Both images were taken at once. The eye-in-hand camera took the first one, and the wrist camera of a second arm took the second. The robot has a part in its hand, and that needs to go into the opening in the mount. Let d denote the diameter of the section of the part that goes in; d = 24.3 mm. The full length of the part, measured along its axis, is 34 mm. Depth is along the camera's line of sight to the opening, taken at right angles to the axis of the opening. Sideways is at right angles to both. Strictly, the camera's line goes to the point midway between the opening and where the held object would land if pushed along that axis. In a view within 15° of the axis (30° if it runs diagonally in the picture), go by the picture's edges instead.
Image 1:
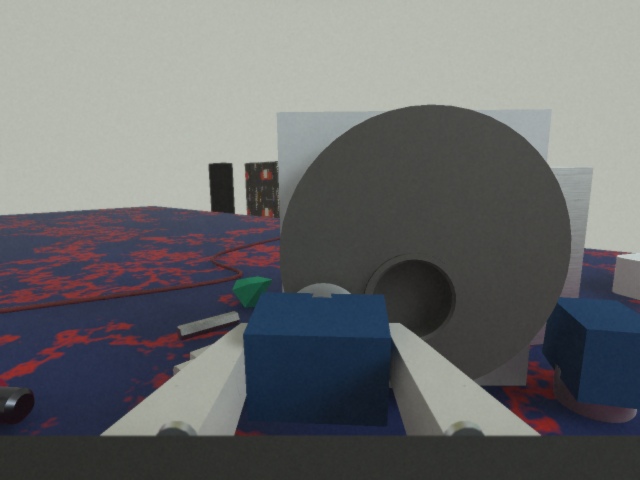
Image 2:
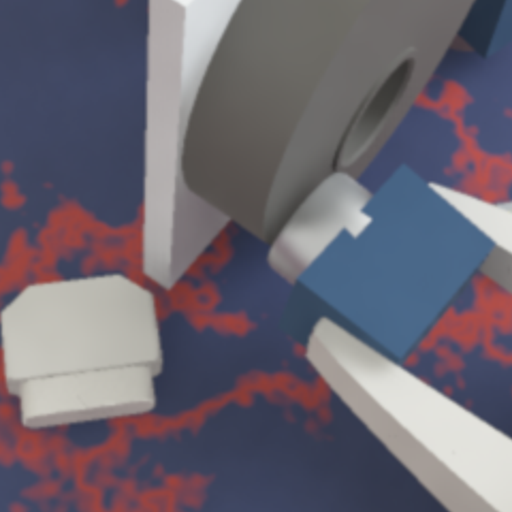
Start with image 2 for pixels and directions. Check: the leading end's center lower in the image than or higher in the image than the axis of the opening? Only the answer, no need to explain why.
Lower

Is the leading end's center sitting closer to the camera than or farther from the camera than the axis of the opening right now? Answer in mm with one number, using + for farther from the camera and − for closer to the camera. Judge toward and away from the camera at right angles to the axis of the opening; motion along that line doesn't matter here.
-10.3

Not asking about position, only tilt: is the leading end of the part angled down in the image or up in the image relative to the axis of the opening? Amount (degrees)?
Up, 4.7°
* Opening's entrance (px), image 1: (412, 301)
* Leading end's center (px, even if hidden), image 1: (324, 318)
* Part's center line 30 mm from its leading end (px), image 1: (317, 372)
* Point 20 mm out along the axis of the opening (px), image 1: (431, 326)
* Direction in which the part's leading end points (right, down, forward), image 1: [0.06, -0.23, 0.97]
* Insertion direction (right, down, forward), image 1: [0.00, -0.17, 0.98]
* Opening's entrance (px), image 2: (378, 112)
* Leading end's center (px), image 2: (304, 217)
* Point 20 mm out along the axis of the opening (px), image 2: (458, 163)
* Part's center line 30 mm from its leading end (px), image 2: (420, 310)
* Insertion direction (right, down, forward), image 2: [-0.81, -0.54, 0.24]
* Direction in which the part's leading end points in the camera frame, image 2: [-0.77, -0.60, 0.22]
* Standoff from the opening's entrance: 1.1 mm
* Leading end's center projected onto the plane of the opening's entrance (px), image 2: (300, 214)
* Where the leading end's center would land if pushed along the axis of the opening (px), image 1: (323, 317)

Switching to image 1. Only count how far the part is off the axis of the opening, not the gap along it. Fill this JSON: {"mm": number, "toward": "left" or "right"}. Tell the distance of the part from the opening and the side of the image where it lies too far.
{"mm": 28.1, "toward": "left"}

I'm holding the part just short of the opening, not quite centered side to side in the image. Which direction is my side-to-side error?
Leftward.
